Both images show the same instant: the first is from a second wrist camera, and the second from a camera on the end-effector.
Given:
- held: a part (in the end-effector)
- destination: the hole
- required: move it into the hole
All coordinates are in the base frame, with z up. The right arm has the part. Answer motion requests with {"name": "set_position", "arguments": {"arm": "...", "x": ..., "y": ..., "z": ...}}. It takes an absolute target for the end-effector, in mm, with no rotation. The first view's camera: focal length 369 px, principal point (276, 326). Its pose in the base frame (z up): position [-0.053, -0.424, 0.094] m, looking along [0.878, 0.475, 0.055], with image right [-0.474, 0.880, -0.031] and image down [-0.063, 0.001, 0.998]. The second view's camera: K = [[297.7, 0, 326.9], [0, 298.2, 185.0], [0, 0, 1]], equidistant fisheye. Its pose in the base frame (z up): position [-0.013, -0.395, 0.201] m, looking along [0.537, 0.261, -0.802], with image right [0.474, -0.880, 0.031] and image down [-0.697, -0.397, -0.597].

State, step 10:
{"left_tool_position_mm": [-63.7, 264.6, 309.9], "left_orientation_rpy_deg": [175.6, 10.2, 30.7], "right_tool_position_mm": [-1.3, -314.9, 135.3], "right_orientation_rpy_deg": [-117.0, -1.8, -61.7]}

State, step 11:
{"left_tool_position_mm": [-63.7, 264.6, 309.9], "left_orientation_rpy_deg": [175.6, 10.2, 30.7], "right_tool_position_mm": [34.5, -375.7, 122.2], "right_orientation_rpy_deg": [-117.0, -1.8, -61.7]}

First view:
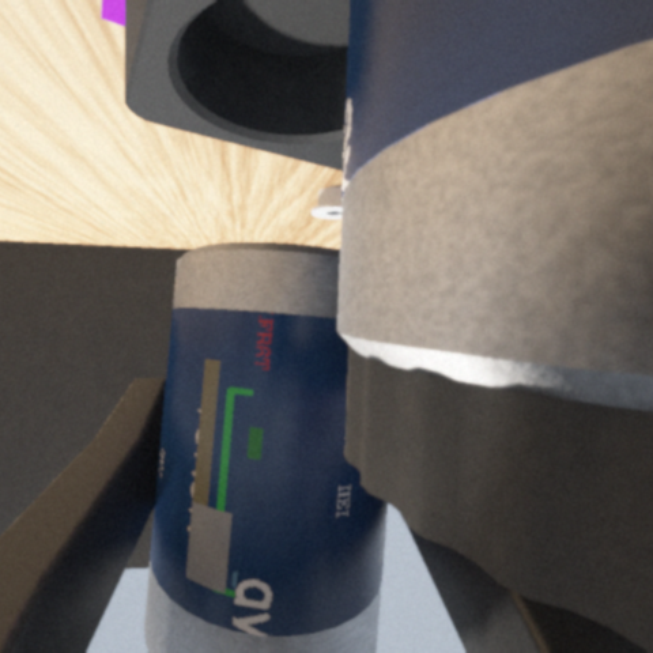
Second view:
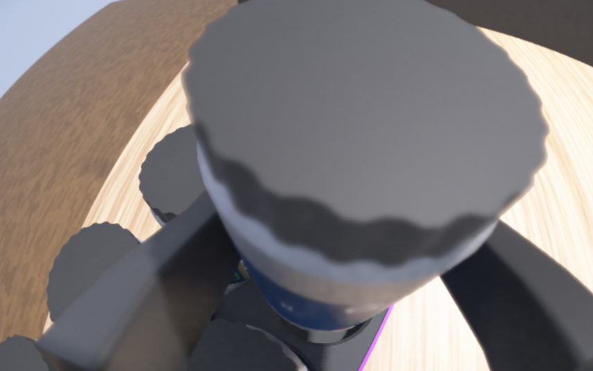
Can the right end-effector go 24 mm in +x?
{"name": "set_position", "arguments": {"arm": "right", "x": 58.5, "y": -375.7, "z": 122.2}}
